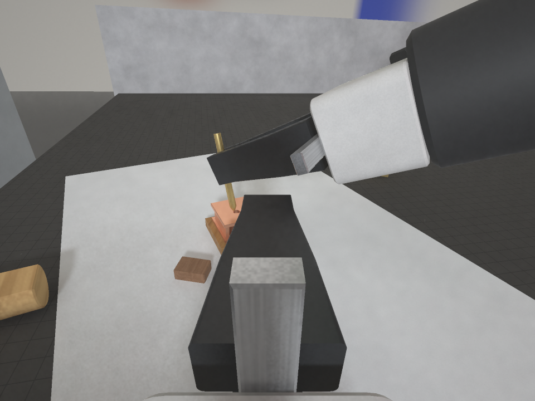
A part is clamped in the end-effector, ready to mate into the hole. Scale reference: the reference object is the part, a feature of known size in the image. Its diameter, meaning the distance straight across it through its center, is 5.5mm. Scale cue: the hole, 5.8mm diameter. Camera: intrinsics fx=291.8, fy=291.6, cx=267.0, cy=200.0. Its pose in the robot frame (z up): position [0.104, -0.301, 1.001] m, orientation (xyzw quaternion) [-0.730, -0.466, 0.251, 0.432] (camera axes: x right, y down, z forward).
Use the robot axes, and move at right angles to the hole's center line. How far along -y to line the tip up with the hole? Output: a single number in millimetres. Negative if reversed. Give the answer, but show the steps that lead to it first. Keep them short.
Move right ≈ 2.1 mm, along [0.34, 0.94, 0.00]
Move farther from the camera ≈ 5.0 mm, along [-0.94, 0.34, 0.00]
y: 2.1 × 0.94 + 5.0 × 0.34 = 3.7 mm
=> -3.7
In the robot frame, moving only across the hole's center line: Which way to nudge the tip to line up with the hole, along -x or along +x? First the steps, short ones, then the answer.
Move right ≈ 2.1 mm, along [0.34, 0.94, 0.00]
Move farther from the camera ≈ 5.0 mm, along [-0.94, 0.34, 0.00]
x: 2.1 × 0.34 + 5.0 × -0.94 = -4.0 mm
=> -x
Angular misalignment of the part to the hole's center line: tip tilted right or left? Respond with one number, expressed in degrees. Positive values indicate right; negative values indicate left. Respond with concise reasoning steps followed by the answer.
Tip at [233, 210]
50 mm back along its center line: [220, 148]
If it were straight, that would be at [232, 151]
The difference has a component of 12.4 px left
At about 1.36 px/mm, that's 12.4 / 1.36 = 9.1 mm
Its tail end leans asin(9.1 / 50) = 10° that way, so its tip points right
=> +10
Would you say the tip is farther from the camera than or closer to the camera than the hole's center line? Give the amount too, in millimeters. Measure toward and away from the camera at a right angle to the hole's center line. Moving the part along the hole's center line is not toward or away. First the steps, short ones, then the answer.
Tip at [233, 210], hole at [236, 211]
Gap along the axis ≈ 4.7 mm
Pushed straight in, it lands at [234, 215]
Its miss has a component of 3.3 px closer to the camera
Scale that way ≈ 0.66 px/mm
Offset = 3.3 / 0.66 = 5.0 mm
=> closer, 5.0 mm
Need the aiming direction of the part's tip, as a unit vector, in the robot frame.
[0.29, 0.09, -0.95]
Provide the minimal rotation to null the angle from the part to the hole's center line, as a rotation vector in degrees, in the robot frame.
[-5, 17, 0]
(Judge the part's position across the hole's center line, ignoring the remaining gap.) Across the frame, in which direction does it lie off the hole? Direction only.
left
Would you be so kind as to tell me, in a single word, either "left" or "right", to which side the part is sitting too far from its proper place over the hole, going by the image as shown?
left
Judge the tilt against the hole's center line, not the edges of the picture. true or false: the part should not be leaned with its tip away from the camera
false
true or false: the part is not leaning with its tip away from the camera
true
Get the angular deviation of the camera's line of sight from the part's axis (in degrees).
72°
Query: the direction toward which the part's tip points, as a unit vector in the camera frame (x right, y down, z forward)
[0.17, 0.94, 0.29]
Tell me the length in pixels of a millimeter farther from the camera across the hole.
0.6
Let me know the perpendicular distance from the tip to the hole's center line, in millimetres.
5.4 mm
